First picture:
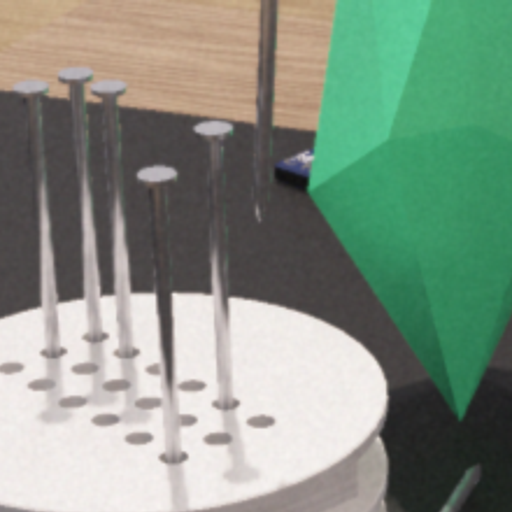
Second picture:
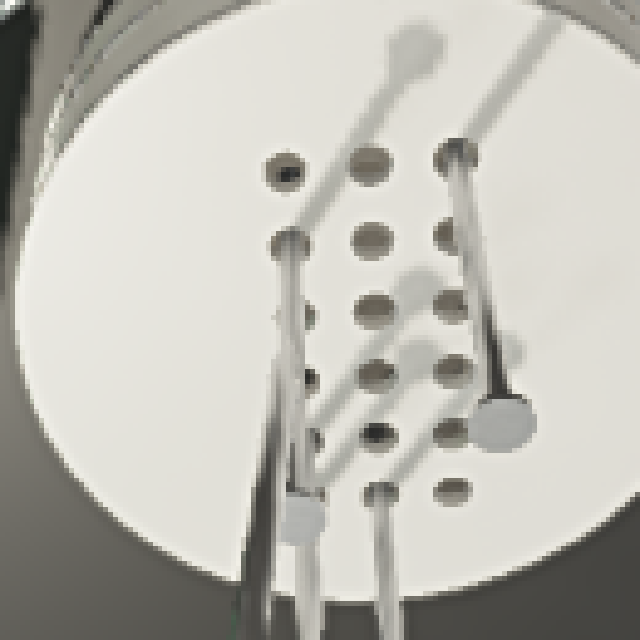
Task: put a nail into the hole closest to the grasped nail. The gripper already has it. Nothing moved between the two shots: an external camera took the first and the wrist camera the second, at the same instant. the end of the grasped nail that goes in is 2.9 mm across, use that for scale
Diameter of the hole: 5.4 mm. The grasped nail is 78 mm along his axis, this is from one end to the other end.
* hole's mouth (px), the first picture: [261, 421]
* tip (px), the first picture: [260, 222]
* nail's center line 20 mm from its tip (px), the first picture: [265, 105]
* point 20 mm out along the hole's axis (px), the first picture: [257, 317]
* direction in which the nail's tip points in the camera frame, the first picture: [-0.04, 0.86, 0.51]
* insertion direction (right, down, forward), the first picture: [0.04, 0.84, 0.55]
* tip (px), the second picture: [289, 339]
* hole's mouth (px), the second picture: [285, 172]
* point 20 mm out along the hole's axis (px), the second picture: [286, 262]
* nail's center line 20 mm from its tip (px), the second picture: [272, 462]
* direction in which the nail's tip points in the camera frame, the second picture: [0.12, -0.69, 0.72]
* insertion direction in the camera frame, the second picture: [0.04, -0.70, 0.72]
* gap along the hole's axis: 38.3 mm
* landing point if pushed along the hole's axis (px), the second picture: [287, 154]
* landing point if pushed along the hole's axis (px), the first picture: [267, 426]

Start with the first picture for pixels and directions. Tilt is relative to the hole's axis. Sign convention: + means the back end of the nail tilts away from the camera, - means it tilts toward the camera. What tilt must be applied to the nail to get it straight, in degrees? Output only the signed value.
-2

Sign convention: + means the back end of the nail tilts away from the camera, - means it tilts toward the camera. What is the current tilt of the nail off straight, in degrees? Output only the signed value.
+2

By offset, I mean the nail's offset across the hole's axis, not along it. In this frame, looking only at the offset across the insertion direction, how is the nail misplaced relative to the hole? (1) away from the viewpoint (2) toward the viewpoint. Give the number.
2

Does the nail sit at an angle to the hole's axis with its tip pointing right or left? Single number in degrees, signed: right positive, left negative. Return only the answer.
-4

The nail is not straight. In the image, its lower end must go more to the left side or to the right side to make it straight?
right
